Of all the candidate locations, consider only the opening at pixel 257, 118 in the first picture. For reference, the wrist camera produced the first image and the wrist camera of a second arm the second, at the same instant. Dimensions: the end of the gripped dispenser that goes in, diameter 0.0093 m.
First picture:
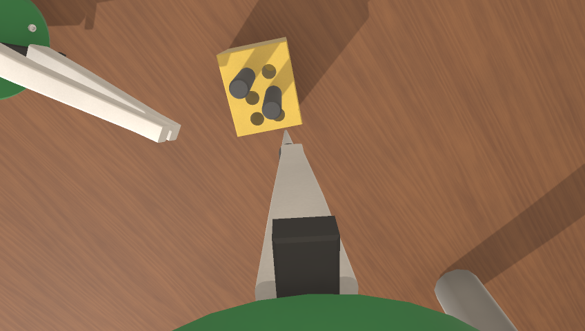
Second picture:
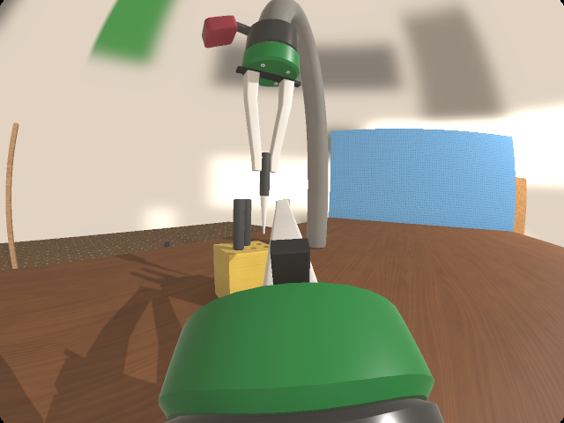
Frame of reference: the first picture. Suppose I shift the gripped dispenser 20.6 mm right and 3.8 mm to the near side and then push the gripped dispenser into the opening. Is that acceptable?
Not yet. That move goes the wrong way. Shift the gripped dispenser 20.6 mm left and 3.8 mm to the near side. Then slide it straight in.
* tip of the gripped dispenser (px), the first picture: (285, 131)
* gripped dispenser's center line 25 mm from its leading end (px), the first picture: (287, 142)
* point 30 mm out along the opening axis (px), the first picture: (254, 130)
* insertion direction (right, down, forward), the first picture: [-0.03, -0.38, 0.92]
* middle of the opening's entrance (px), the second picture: (264, 246)
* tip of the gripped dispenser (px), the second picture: (263, 233)
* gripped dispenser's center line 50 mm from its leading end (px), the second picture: (264, 190)
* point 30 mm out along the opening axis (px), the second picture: (265, 219)
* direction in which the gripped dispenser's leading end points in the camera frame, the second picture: [-0.02, 1.00, 0.04]
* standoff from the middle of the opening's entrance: 10.5 mm
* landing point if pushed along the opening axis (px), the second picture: (263, 242)
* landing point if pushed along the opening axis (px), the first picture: (285, 127)
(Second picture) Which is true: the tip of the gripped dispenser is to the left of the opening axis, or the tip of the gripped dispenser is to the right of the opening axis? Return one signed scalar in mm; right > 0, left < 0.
-0.9
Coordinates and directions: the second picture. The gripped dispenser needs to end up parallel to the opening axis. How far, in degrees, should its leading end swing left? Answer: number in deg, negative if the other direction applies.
1
